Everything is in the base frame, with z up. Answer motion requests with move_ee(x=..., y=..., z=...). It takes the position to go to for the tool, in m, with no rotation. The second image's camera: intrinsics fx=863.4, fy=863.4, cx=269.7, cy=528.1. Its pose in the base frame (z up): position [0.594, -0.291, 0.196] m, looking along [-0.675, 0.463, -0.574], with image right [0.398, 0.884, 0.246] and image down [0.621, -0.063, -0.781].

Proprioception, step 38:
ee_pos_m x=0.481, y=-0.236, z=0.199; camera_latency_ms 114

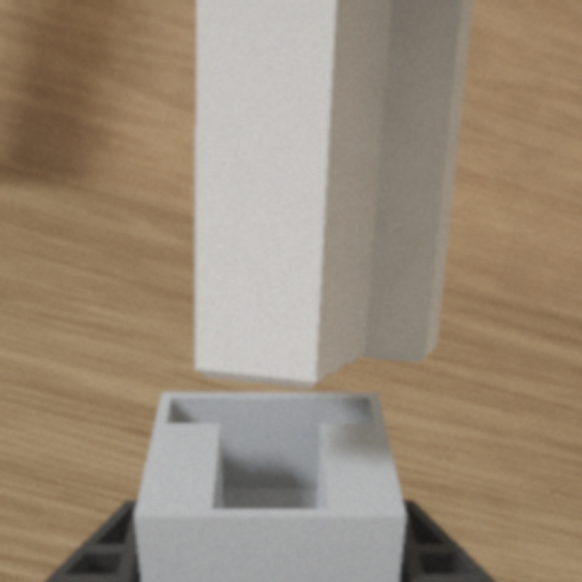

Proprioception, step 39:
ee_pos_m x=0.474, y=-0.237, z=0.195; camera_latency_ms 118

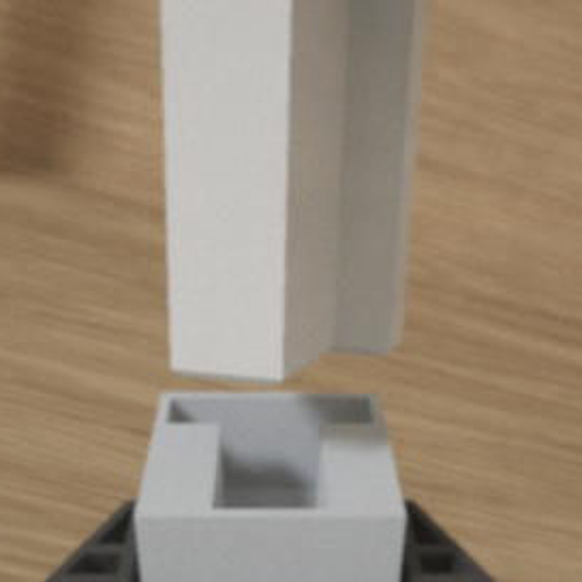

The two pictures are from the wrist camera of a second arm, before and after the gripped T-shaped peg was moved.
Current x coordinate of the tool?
0.474
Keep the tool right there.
move_ee(x=0.474, y=-0.237, z=0.195)
